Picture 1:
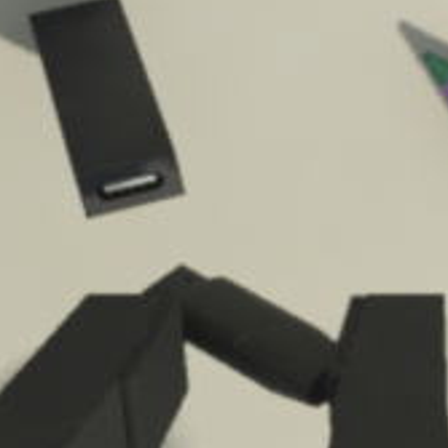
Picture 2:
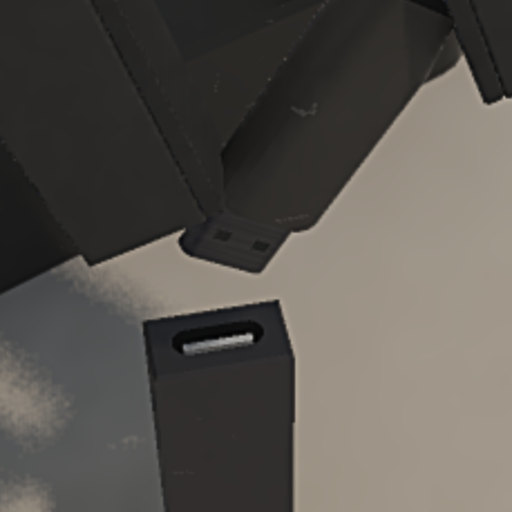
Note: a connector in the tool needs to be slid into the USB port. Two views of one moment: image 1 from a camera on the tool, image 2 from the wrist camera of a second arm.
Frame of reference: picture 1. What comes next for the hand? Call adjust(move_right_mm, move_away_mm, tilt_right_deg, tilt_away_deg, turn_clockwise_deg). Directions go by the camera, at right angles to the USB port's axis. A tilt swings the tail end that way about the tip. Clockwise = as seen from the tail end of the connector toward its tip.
adjust(0.1, -4.1, -31, 0, -1)
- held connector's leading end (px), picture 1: [161, 284]
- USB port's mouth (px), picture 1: [131, 186]
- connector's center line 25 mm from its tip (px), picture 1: [302, 364]
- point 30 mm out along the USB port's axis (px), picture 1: [178, 332]
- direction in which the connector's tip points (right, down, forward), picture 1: [-0.79, -0.41, 0.45]
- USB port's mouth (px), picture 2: [217, 337]
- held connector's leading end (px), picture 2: [220, 256]
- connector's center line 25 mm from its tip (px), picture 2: [378, 37]
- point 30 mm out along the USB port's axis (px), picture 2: [204, 99]
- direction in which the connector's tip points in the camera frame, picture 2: [-0.55, 0.64, 0.54]
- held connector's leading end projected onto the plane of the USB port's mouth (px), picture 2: [225, 370]
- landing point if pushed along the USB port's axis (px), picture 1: [137, 210]
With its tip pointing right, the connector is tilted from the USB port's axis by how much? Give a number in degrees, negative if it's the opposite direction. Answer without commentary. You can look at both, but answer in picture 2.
-31
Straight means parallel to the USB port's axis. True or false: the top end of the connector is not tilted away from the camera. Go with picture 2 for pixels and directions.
False
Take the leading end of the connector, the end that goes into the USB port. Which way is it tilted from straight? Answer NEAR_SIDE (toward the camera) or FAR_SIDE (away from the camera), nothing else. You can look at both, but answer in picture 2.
NEAR_SIDE
